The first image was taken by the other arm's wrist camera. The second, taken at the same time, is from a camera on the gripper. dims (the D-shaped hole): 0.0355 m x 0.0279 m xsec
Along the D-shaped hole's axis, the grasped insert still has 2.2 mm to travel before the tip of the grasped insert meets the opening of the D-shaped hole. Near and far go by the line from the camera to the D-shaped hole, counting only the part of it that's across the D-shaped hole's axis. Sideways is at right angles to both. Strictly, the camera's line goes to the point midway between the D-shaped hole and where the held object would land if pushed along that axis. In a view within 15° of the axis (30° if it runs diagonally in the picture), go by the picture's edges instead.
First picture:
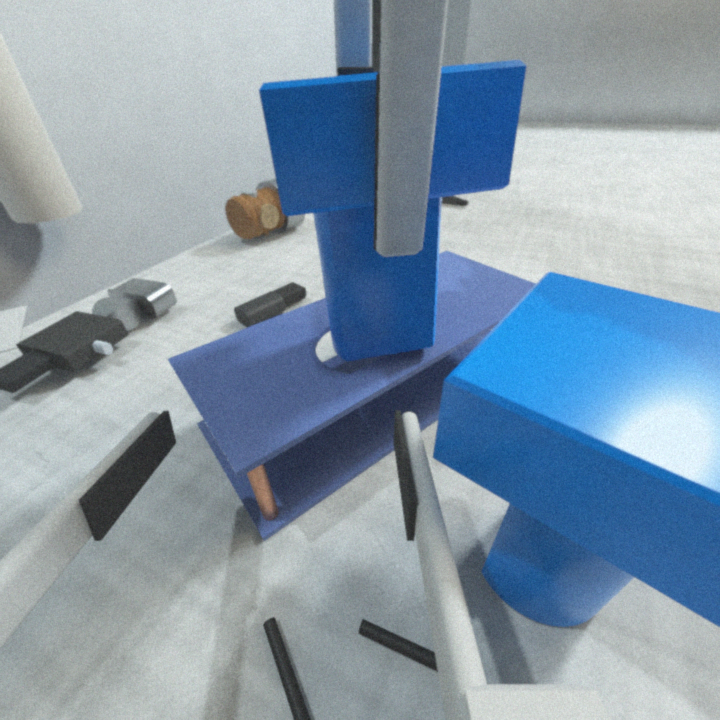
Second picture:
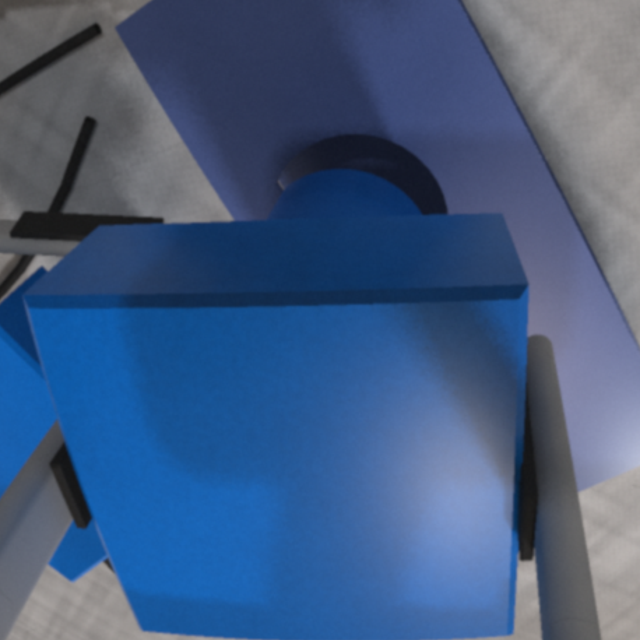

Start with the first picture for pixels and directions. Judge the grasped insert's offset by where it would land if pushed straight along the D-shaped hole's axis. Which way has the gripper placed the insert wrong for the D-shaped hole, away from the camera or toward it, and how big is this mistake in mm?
Toward the camera, 2 mm.

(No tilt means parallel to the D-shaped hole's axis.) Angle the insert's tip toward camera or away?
away

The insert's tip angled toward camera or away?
toward

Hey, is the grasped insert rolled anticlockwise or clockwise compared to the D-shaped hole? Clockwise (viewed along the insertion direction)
Clockwise
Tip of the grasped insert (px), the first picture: (383, 340)
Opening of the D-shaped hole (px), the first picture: (365, 342)
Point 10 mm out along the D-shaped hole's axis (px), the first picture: (364, 318)
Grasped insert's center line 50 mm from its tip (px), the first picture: (375, 183)
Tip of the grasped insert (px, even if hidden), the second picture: (343, 255)
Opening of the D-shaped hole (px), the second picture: (357, 222)
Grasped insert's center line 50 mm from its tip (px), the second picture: (311, 395)
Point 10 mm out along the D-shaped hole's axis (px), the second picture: (350, 242)
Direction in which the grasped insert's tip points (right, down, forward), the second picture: [-0.08, -0.34, 0.94]
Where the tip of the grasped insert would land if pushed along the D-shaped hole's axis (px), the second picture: (345, 250)
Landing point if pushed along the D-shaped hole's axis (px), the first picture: (383, 345)
